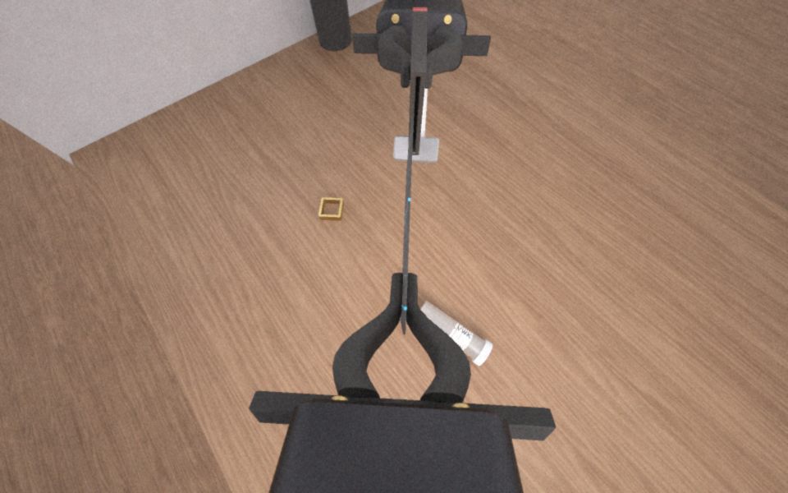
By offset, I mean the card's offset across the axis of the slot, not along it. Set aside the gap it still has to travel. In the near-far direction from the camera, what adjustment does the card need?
Move it farther from the camera.
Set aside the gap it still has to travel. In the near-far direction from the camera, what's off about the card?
It's too near the camera.
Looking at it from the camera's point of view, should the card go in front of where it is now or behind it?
behind
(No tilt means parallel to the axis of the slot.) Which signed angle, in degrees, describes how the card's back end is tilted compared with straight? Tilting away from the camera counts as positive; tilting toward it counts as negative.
+7°
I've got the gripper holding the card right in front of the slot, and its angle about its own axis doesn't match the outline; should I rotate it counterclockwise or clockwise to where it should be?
Rotate it 2° counterclockwise.
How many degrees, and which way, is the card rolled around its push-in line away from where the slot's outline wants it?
2° clockwise.
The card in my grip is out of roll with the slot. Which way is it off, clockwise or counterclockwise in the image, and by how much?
Clockwise, by 2°.
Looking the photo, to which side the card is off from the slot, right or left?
Left
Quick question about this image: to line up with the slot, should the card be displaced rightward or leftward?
It should be displaced rightward.
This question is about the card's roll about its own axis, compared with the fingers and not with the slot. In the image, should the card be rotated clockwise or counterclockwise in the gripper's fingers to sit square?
counterclockwise
